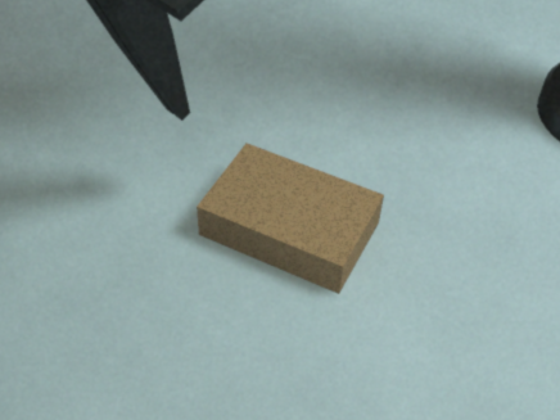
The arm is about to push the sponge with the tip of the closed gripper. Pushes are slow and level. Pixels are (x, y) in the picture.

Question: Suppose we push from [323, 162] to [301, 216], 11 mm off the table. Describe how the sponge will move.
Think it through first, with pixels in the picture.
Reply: In the picture, it goes mostly down.
The center of mass is at [290, 215].
The push's line passes right of the center of mass.
Pushing down, right of the center of mass, turns it clockwise.
Answer: It slides, and turns clockwise by about 20° (seen from above).
